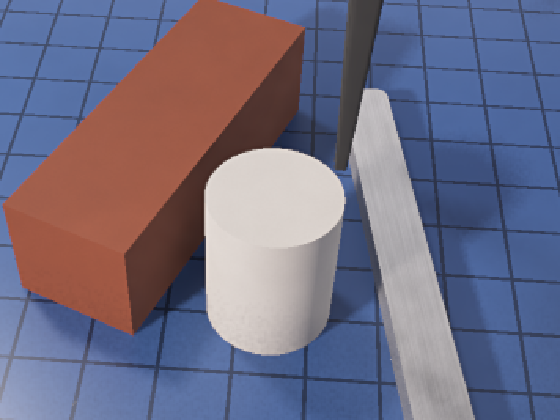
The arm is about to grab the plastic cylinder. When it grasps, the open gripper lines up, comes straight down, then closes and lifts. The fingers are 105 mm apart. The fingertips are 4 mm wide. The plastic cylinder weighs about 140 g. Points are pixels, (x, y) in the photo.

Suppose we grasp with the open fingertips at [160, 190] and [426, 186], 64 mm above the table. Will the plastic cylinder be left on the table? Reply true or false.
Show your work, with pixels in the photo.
Way in: clear.
The fingers overlap it by 3 mm from their tips.
Width at the pads: 52 mm
Once gripped, the pads press on it about 15° from head-on.
Weight: about 140 g
Center of mass: [271, 253], 7 mm horizontally from the middle of where it's gripped
The pads can hold that.
Answer: false
